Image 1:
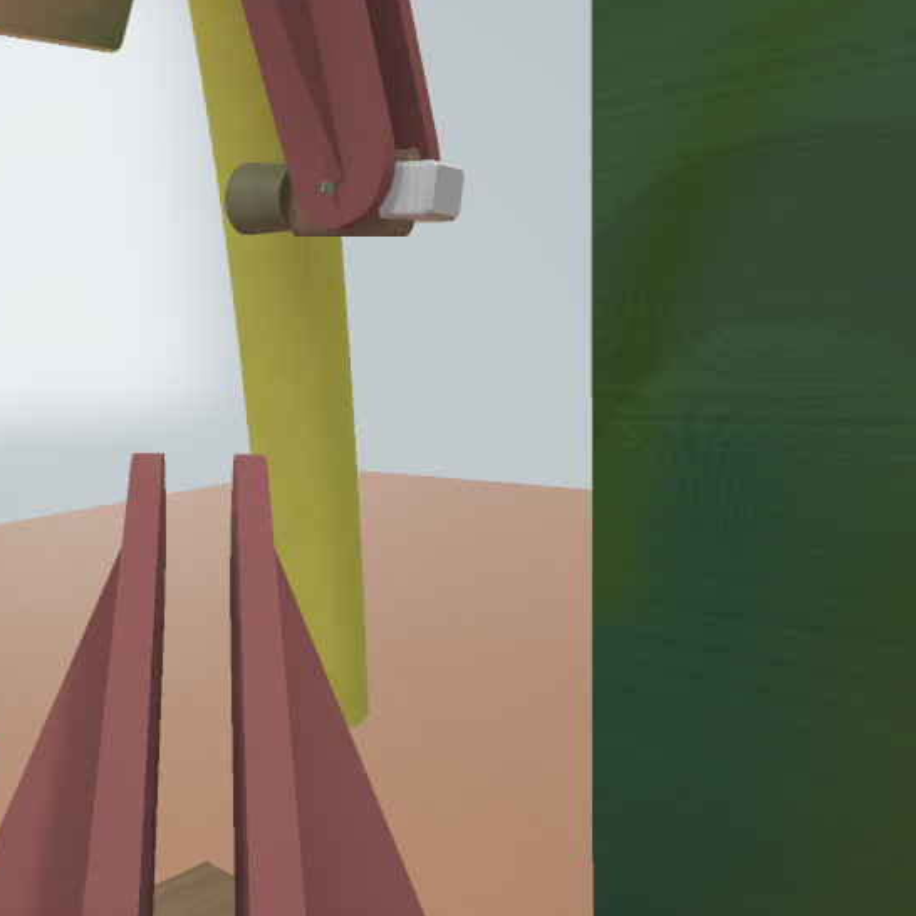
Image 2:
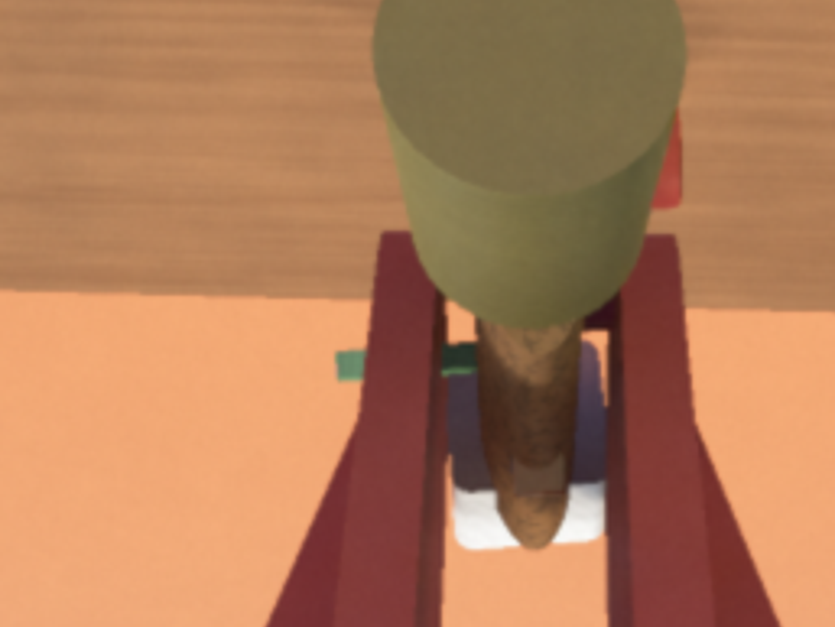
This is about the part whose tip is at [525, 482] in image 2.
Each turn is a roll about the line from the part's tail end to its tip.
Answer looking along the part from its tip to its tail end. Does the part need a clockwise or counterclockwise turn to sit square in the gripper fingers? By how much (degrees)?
5 deg counterclockwise

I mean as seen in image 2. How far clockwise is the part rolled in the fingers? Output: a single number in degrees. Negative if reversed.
-5

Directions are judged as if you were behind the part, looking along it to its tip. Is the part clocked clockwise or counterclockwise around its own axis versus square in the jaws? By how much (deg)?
5 deg counterclockwise
